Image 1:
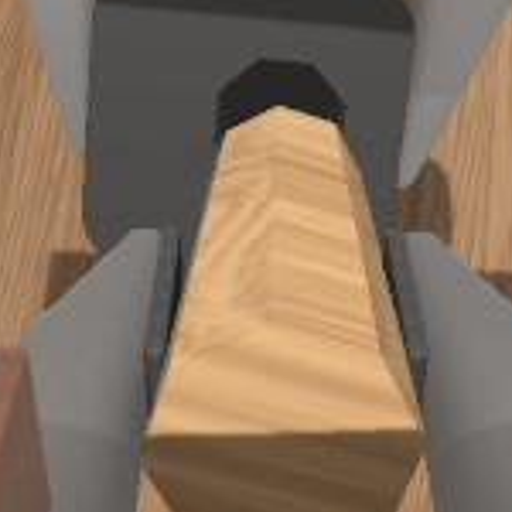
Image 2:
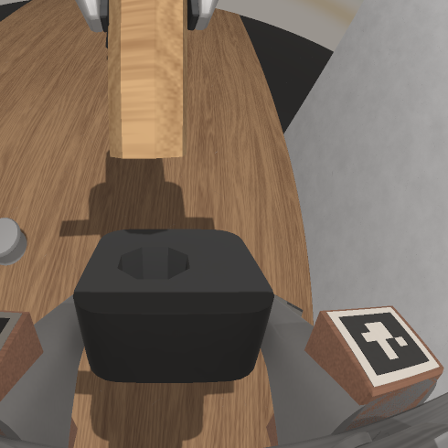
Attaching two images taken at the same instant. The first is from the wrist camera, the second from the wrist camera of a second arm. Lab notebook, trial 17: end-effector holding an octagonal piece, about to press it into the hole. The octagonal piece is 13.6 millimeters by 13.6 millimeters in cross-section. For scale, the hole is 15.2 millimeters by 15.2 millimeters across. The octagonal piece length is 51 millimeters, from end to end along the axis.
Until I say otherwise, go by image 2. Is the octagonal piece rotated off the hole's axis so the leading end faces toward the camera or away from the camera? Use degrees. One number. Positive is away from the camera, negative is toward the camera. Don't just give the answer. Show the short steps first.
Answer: Leading end at (148, 154)
30 mm back along its center line: (148, 9)
If it were straight, that would be at (148, 9)
The difference has a component of 0.0 px toward the camera
At about 1.95 px/mm, that's 0.0 / 1.95 = 0.0 mm
Its back end leans asin(0.0 / 30) = 0° that way
Answer: 0

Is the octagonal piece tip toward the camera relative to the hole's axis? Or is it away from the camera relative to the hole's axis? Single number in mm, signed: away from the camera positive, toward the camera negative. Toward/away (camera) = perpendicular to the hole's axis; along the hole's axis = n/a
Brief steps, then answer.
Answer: Image 2: leading end at (148, 154), hole at (153, 261)
Image 1: leading end at (284, 179), hole at (279, 124)
Let g be the gap along the axis, d the offset away from image 2's camera, and s the offset to the right in image 2
s ≈ -0.7 mm
In image 2 it looks 20.4 mm out along the axis: 0.89 g + 0.45 d = 20.4
In image 1 it looks 5.4 mm out along the axis: 0.22 g + 0.97 d - 0.03 s = 5.4
Solving: g = 22.7 mm, d = 0.4 mm
Answer: 0.4
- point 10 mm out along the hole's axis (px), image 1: (279, 144)
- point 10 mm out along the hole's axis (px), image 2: (153, 217)
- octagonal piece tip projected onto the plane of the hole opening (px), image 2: (150, 260)
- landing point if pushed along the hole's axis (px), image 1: (284, 127)

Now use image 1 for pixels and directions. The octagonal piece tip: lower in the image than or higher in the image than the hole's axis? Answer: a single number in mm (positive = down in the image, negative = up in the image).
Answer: 0.4
